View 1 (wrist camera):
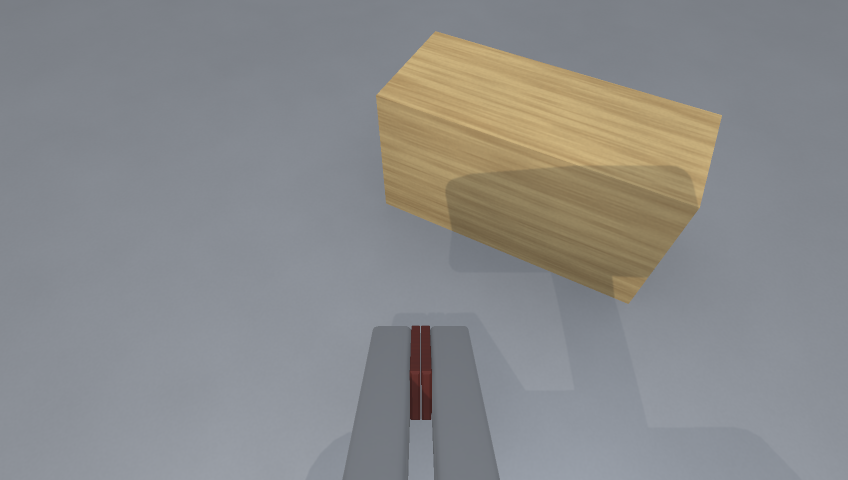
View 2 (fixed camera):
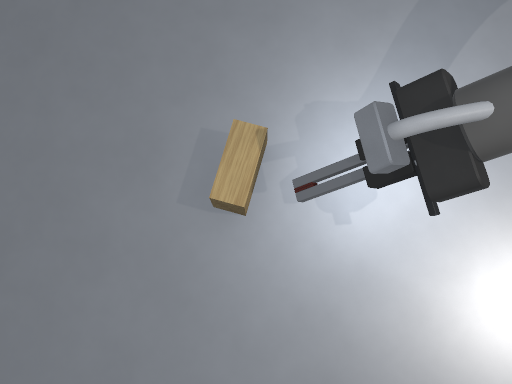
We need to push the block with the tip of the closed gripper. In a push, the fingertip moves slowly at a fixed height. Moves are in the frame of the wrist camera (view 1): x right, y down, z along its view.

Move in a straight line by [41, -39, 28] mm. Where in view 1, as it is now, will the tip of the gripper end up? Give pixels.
[550, 201]

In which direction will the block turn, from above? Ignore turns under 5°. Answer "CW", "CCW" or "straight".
CCW
